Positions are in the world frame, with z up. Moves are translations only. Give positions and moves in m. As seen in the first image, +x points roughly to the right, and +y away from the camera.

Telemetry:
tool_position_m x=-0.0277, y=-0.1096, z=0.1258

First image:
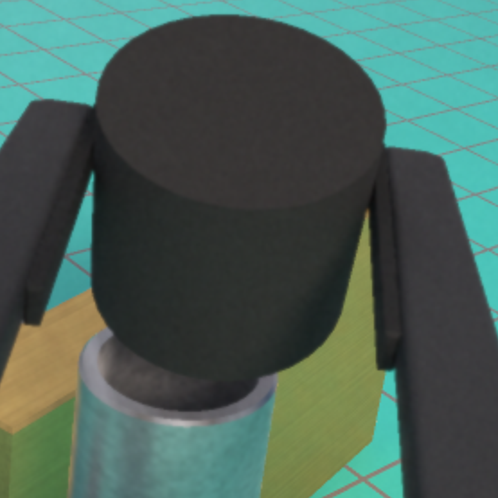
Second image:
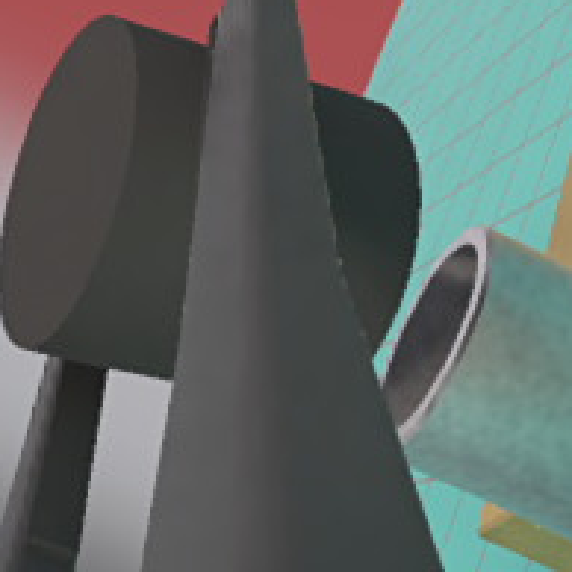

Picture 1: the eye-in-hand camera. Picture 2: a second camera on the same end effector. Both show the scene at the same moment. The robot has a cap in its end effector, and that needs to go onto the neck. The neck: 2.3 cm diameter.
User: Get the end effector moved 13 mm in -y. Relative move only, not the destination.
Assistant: x=0.0000, y=-0.0130, z=0.0000
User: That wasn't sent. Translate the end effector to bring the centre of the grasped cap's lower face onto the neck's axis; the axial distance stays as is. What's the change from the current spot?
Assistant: x=-0.0032, y=-0.0006, z=0.0000
